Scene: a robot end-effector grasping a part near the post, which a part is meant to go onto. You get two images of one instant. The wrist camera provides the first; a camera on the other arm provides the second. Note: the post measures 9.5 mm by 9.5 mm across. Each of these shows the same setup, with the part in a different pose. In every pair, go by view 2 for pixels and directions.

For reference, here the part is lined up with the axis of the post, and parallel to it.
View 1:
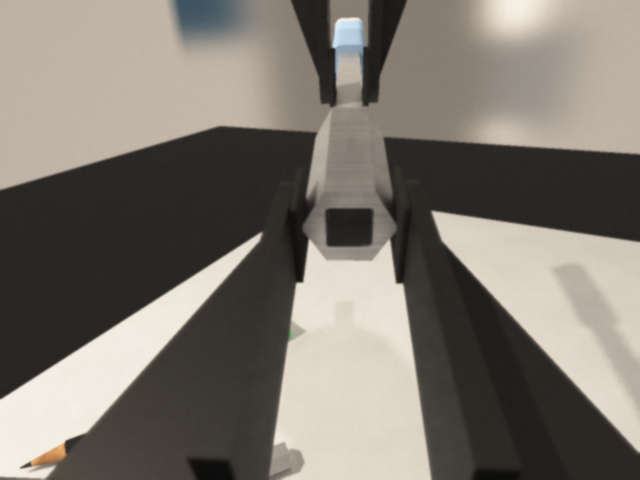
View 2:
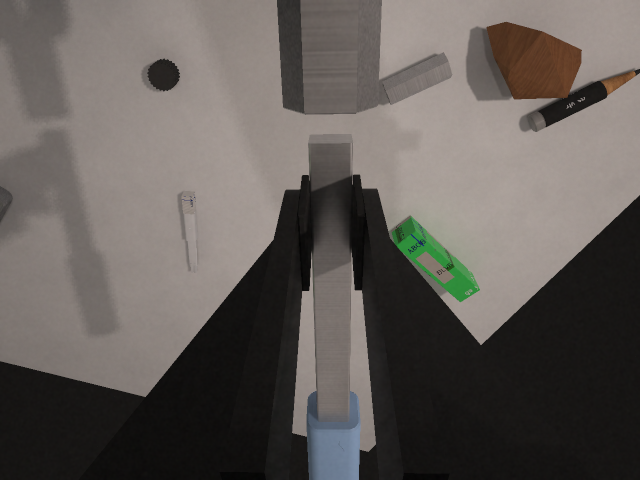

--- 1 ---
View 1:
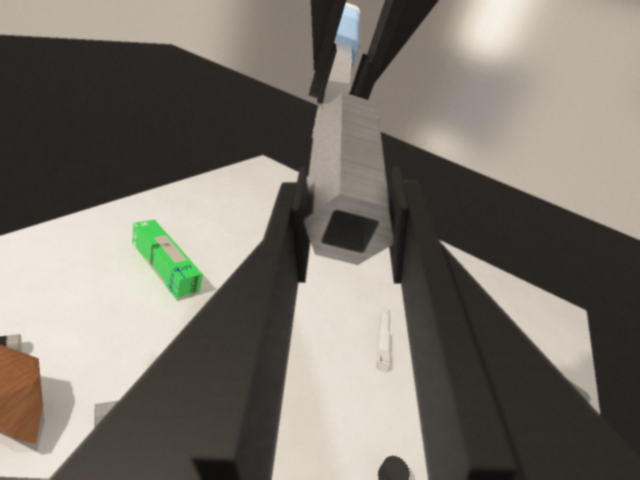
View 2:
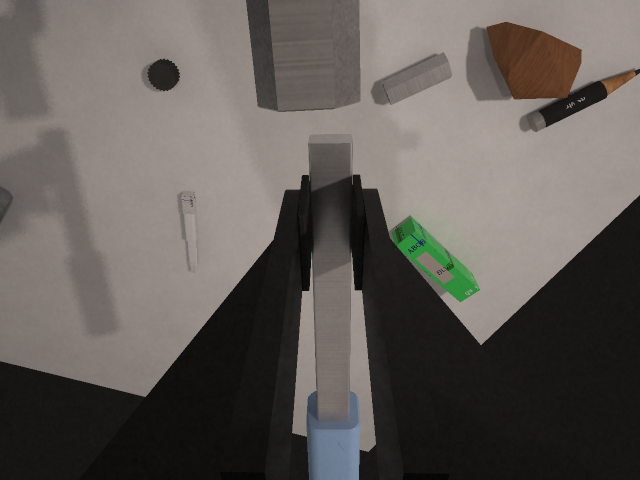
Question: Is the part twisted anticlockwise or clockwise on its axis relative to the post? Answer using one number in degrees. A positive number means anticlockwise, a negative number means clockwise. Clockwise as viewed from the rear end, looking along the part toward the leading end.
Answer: 0
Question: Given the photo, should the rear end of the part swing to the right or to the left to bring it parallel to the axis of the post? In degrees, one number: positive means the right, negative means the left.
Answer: 2
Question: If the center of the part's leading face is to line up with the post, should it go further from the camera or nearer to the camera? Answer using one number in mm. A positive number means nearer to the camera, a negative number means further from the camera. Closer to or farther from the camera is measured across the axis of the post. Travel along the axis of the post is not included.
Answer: -7.1
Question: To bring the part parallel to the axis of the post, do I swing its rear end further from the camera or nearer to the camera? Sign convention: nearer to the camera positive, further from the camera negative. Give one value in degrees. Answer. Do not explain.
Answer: 1
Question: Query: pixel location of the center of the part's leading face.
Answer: [309, 105]
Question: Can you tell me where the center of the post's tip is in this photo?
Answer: [330, 138]
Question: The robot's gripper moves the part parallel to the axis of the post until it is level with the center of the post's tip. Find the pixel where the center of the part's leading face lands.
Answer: [310, 146]

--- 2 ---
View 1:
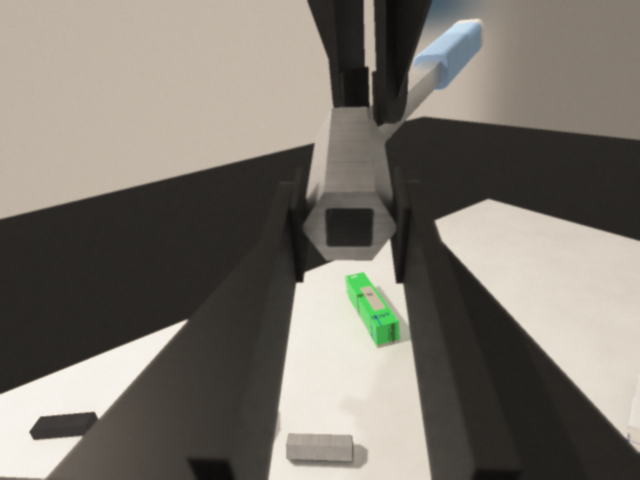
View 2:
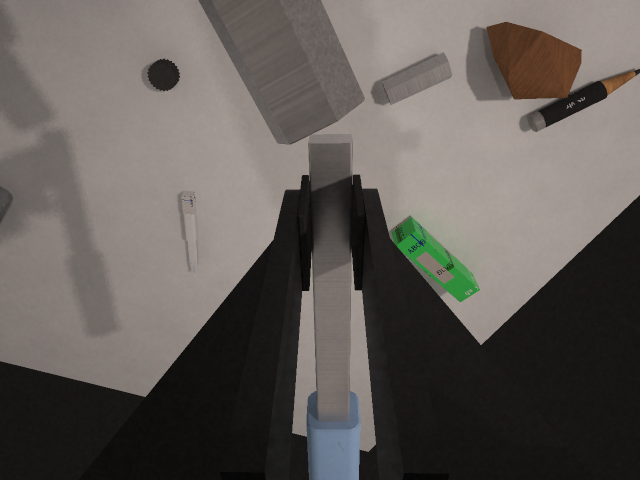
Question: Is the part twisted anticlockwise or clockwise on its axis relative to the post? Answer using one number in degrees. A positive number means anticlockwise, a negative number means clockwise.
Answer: -8
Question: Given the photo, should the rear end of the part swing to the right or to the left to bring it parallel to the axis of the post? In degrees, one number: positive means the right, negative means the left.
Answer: 26
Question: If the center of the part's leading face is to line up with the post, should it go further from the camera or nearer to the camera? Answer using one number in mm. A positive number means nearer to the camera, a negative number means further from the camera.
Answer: -6.2
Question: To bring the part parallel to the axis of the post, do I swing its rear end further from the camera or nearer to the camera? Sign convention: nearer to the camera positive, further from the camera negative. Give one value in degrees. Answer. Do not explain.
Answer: 2
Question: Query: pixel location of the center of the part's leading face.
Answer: [320, 123]
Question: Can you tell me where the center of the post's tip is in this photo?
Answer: [330, 138]
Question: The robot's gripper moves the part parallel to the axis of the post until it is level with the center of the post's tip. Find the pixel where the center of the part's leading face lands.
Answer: [320, 145]

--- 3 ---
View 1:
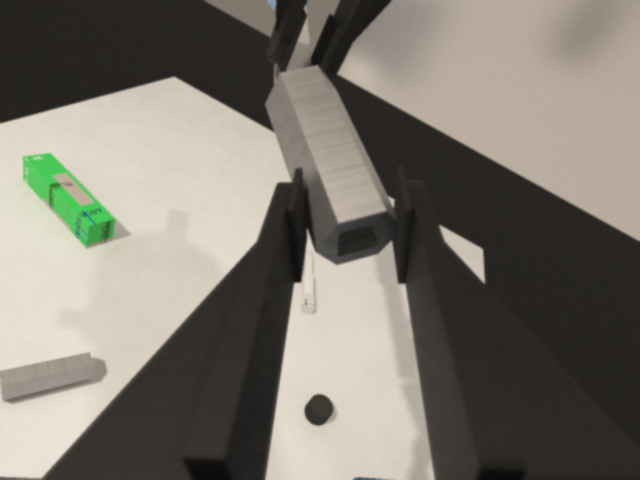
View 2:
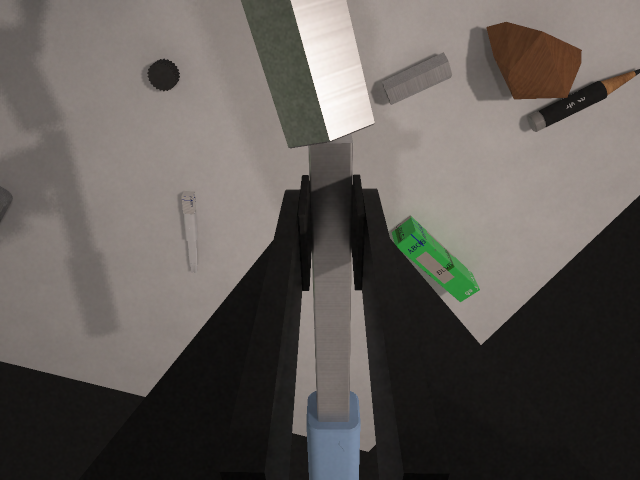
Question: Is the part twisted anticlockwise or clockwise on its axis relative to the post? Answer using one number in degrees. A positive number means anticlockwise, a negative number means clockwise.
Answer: 28
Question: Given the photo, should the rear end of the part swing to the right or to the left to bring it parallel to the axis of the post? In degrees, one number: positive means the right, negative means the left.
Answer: 15
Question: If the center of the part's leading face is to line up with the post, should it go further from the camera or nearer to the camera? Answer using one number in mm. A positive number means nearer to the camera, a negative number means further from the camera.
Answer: -5.1
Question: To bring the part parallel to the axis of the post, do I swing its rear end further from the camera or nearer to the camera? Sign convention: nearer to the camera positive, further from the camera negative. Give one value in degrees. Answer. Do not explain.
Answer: 1
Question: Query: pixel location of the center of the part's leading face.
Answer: [331, 132]
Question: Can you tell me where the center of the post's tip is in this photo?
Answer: [330, 138]
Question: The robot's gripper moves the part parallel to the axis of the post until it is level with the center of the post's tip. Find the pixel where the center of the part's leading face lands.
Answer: [331, 143]

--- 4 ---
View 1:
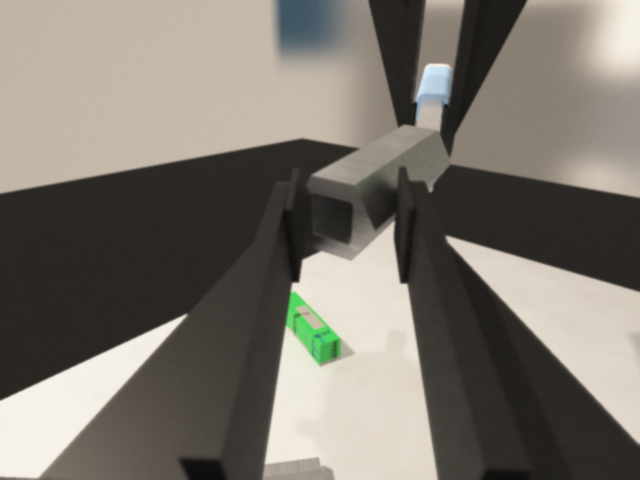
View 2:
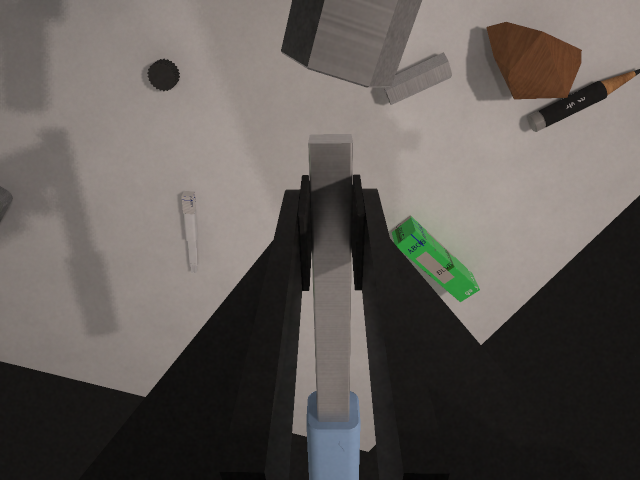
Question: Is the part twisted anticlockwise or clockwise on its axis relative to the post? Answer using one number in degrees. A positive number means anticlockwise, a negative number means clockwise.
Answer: 1
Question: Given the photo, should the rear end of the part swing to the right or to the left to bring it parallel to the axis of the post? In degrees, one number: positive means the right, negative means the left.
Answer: -18
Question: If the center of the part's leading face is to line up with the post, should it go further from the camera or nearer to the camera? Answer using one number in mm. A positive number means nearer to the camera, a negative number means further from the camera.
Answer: -13.6
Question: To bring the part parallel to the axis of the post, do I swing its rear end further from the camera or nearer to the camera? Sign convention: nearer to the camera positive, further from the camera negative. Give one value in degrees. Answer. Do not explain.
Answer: -4
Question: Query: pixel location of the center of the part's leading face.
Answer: [336, 70]
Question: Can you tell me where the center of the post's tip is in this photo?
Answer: [330, 138]
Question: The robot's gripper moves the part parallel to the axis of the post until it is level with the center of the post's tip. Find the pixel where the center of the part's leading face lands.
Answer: [336, 153]
